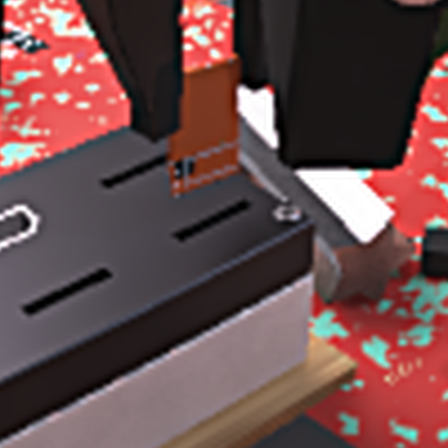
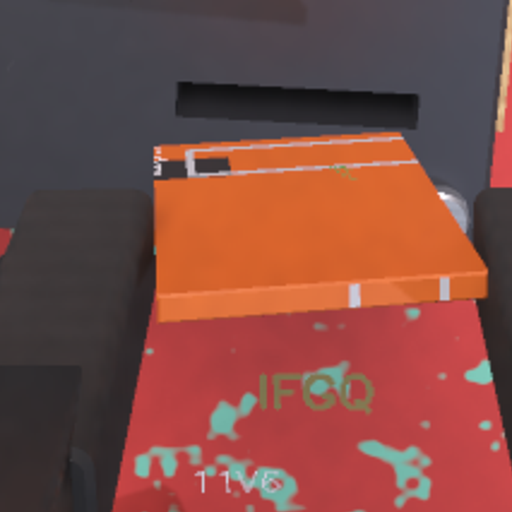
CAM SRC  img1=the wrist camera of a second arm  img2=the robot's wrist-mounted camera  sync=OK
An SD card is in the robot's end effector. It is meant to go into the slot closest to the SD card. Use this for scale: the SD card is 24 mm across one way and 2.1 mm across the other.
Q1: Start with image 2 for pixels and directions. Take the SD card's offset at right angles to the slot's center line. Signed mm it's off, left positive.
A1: 1.9 mm
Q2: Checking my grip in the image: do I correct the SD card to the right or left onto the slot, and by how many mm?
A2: Right, 1.9 mm
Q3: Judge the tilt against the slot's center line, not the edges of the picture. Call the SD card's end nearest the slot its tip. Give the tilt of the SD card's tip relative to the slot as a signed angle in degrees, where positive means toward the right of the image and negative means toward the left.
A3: -7°
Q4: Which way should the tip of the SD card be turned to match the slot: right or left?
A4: Right
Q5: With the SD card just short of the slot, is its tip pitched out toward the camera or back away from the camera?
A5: Back away from the camera
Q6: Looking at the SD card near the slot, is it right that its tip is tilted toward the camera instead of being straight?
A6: No
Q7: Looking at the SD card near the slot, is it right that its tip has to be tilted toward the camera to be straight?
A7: Yes
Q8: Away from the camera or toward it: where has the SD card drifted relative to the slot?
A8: Toward it
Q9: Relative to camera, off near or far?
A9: Near
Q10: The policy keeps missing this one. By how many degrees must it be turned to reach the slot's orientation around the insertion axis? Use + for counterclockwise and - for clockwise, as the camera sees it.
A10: -4°
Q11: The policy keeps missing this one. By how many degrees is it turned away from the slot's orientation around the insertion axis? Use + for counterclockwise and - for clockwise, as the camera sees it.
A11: 4°
